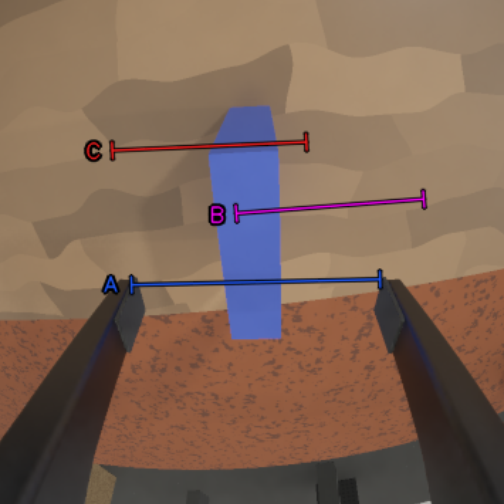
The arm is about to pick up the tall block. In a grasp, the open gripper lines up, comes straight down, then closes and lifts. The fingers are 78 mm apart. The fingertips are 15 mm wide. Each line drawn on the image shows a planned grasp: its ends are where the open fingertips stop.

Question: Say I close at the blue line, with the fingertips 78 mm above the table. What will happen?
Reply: The fingers miss it, and close on air.
